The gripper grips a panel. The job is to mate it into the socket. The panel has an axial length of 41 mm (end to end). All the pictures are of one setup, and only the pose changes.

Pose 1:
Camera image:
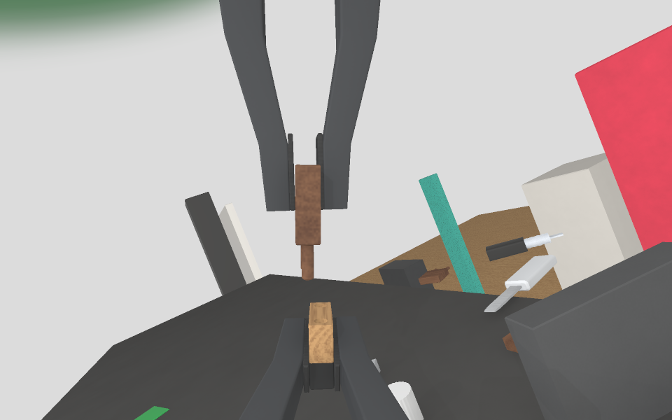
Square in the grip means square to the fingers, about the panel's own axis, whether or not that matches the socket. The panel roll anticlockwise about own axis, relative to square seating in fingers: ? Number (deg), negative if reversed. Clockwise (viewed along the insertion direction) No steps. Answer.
0

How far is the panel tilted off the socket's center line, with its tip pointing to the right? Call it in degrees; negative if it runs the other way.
-1

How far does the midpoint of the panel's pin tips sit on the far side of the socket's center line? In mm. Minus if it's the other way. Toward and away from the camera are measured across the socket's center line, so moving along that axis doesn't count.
-3.1

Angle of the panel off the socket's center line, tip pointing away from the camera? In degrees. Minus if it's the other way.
-1

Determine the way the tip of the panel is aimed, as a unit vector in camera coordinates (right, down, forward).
[0.00, 1.00, 0.03]

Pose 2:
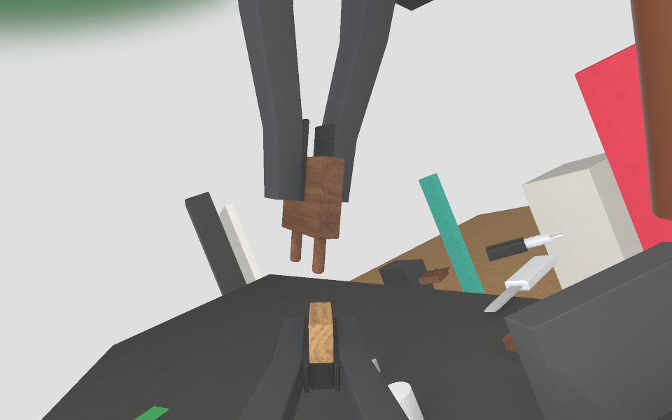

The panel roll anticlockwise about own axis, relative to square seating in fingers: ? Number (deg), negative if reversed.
-3

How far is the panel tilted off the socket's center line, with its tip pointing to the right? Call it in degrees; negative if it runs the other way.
-5

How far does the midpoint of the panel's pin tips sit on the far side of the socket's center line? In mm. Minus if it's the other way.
-6.0

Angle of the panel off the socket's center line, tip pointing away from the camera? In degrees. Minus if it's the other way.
2

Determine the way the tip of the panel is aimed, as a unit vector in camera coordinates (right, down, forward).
[-0.07, 0.99, 0.08]

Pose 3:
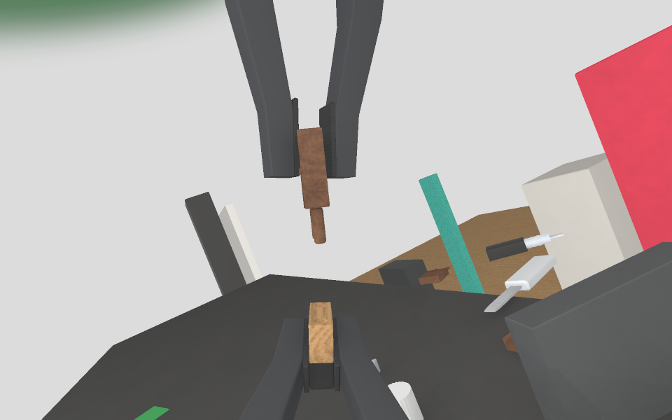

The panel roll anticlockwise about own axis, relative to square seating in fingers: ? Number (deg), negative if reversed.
-21

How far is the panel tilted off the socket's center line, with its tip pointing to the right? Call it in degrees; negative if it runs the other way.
5

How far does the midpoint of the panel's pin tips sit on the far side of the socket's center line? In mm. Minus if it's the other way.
-1.8

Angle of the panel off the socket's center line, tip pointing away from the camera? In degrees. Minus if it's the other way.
-1

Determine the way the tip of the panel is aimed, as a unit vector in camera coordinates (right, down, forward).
[0.10, 0.99, 0.03]
